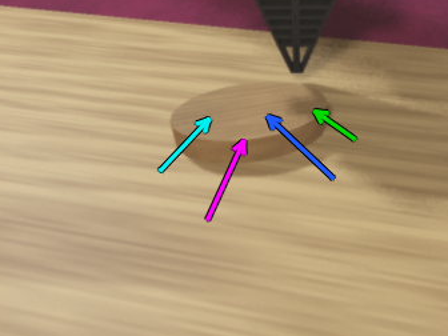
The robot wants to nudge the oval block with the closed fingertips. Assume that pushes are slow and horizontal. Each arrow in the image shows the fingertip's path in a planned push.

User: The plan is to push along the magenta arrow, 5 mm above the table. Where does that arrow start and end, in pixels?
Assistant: From [207, 219] to [243, 141]

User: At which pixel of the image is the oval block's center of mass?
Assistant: [251, 120]

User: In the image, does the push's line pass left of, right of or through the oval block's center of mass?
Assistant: Through it

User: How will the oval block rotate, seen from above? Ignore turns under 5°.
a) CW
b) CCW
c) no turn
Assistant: c
